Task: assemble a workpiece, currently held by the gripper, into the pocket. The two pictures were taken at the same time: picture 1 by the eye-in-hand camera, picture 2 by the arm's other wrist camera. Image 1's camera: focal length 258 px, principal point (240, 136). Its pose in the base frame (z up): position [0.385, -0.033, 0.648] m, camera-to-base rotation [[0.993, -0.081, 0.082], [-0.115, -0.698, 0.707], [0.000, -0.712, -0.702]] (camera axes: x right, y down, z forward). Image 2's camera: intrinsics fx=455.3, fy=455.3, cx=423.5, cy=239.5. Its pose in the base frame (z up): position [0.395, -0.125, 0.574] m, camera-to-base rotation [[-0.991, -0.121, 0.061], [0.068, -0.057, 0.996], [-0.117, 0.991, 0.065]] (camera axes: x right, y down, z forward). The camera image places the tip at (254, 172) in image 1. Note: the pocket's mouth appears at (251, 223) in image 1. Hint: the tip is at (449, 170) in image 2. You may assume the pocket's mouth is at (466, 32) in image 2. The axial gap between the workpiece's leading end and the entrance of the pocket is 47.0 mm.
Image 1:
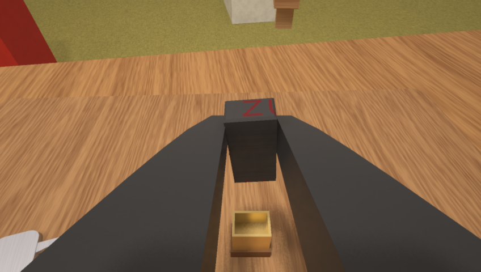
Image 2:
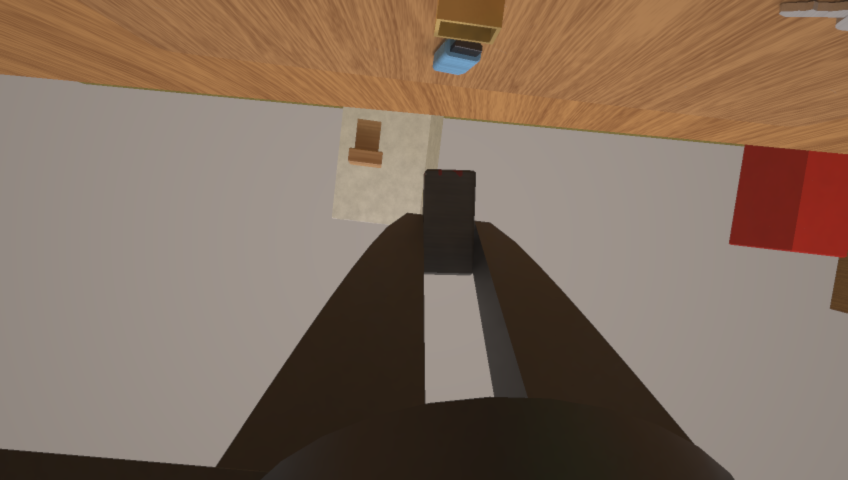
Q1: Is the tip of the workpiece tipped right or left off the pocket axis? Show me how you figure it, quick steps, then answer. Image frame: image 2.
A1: Tip at (449, 170)
30 mm back along its center line: (446, 257)
If it were straight, that would be at (438, 257)
The difference has a component of 7.7 px right
At about 2.87 px/mm, that's 7.7 / 2.87 = 2.7 mm
Its tail end leans asin(2.7 / 30) = 5° that way, so its tip points left
So: left

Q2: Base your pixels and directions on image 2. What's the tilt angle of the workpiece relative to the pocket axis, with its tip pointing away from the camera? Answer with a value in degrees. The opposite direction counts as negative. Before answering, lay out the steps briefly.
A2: If it were straight, the workpiece would be seen about 85° from end-on
It's seen about 84° from end-on
Its tail end leans 85 - 84 = 1° closer to the camera, so its tip points farther from the camera
So: 1

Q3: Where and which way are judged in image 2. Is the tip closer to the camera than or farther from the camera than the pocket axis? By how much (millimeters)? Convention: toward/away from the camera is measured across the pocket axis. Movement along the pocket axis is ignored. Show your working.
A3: Image 2: tip at (449, 170), pocket at (466, 32)
Image 1: tip at (254, 172), pocket at (251, 223)
Let g be the gap along the axis, d the offset away from image 2's camera, and s the offset to the right in image 2
s ≈ -0.1 mm
In image 2 it looks 43.6 mm out along the axis: 0.93 g + 0.36 d = 43.6
In image 1 it looks 20.8 mm out along the axis: 0.45 g + 0.88 d - 0.16 s = 20.8
Solving: g = 47.1 mm, d = -0.4 mm
So: closer, 0.4 mm
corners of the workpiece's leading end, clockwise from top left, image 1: (236, 164), (271, 162), (273, 180), (236, 182)
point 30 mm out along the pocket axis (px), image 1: (253, 193)
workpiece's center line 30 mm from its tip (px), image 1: (250, 120)
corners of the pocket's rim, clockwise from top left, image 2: (440, 21), (496, 28), (489, 42), (437, 35)
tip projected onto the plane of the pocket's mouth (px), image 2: (466, 31)
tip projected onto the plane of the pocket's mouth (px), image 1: (251, 224)

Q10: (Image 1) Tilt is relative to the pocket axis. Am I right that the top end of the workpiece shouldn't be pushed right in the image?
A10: No

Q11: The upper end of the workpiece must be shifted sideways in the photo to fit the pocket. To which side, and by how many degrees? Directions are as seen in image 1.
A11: Right, 5°
